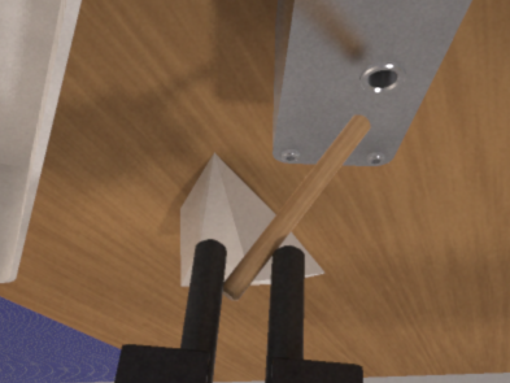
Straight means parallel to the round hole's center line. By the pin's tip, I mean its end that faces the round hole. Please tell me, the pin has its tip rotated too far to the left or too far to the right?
Too far to the right.

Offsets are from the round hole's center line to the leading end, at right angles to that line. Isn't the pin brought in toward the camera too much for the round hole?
No

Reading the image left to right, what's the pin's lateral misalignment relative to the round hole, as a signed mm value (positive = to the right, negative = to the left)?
-5.0 mm
